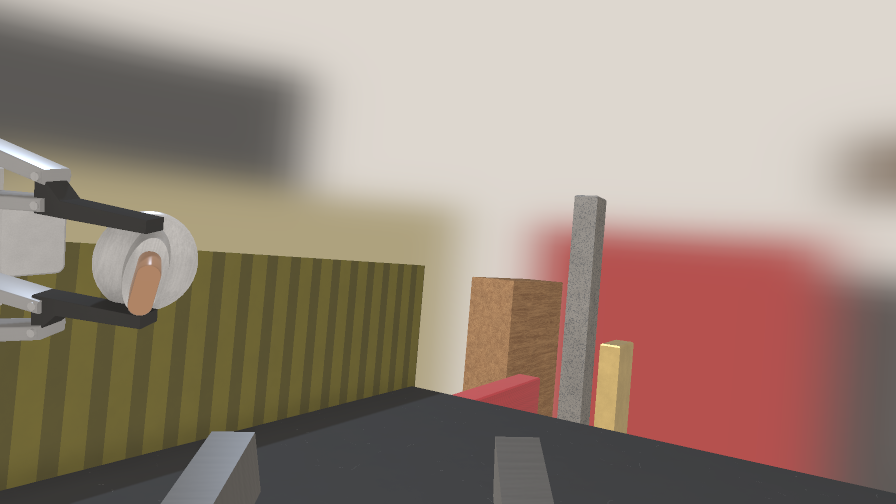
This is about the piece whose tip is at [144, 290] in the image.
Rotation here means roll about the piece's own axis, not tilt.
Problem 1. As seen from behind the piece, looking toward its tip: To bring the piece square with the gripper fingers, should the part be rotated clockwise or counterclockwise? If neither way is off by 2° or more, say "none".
Clockwise
